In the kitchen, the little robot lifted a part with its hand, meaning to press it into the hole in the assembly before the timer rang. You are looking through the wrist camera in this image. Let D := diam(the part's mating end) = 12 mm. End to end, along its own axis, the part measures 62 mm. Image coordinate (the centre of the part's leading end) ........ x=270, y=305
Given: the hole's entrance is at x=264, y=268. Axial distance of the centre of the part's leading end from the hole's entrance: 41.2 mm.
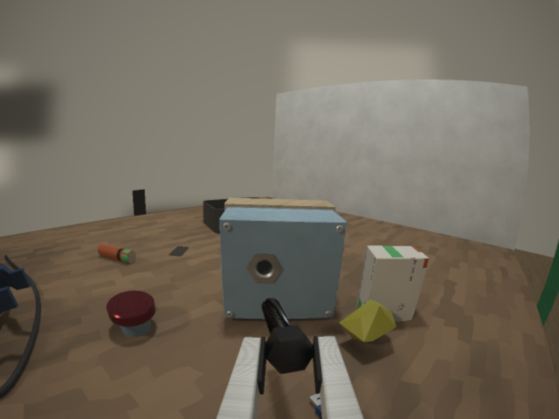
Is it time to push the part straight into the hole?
Not yet. Tilt the part's rear end 7 degrees left and 13 degrees to the far side, pivoting on its tip. Shift the part 3 mm left and 7 mm to the near side. Then slide it straight in.

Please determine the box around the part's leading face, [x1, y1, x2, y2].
[261, 297, 279, 313]

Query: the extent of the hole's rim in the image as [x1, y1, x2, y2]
[256, 261, 272, 275]

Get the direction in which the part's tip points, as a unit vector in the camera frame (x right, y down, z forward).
[-0.18, 0.01, 0.98]

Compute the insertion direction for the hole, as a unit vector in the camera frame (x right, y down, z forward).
[-0.06, -0.21, 0.98]

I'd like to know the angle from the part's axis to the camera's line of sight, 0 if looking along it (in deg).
23 degrees

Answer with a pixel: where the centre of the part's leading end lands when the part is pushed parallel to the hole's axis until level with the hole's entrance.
x=269, y=276

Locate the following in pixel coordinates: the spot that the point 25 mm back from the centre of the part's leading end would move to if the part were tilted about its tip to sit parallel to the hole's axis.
x=271, y=330

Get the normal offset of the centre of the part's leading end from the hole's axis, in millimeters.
8 mm
